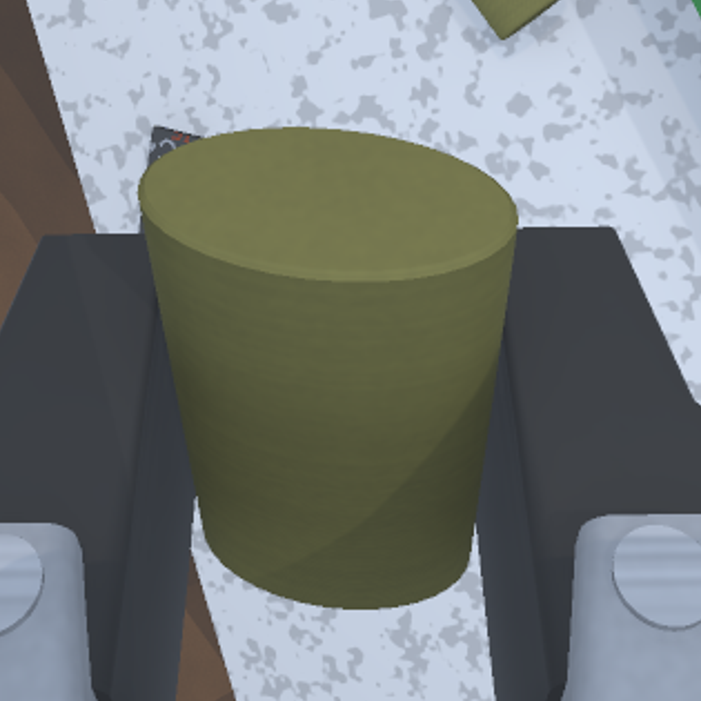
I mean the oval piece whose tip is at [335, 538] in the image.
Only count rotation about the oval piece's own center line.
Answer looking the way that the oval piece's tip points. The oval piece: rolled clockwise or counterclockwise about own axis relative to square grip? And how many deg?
clockwise, 9°
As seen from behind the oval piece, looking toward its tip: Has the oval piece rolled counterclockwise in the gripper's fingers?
no
